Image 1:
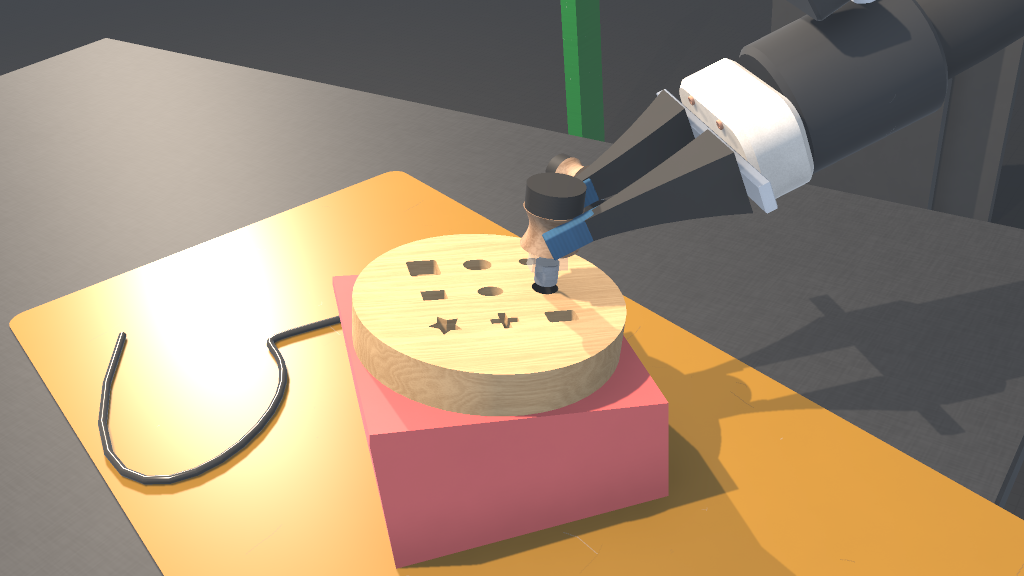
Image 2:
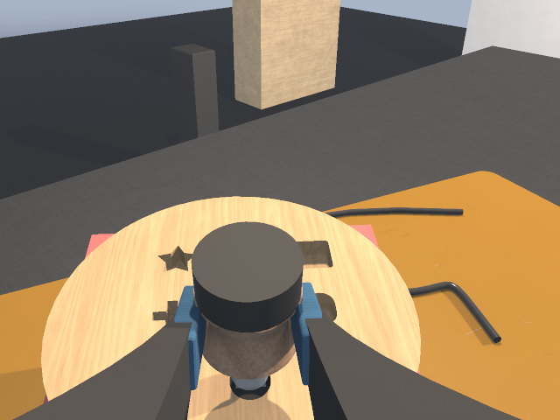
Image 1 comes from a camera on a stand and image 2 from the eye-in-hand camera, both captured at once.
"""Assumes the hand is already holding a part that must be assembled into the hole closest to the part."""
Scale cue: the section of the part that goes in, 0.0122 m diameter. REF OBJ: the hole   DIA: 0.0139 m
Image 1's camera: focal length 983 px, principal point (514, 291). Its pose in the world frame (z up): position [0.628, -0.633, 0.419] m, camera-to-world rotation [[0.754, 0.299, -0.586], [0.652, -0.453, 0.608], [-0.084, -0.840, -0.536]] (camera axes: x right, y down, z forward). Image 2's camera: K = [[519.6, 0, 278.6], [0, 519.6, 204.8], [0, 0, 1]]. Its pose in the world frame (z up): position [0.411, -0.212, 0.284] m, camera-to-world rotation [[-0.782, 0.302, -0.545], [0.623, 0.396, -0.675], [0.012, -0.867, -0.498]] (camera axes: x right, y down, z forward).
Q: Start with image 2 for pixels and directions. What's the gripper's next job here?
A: It's lined up and straight, so guide it straight in.
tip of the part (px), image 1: (545, 281)
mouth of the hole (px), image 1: (545, 287)
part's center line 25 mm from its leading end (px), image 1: (550, 238)
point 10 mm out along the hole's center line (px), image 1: (546, 270)
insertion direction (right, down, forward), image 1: [-0.08, 0.86, 0.50]
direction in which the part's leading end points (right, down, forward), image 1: [-0.08, 0.86, 0.50]
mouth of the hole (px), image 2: (250, 380)
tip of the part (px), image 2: (249, 374)
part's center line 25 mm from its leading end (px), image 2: (249, 327)
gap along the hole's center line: 3.7 mm
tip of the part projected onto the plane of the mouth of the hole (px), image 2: (250, 380)
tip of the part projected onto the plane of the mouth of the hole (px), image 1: (544, 287)
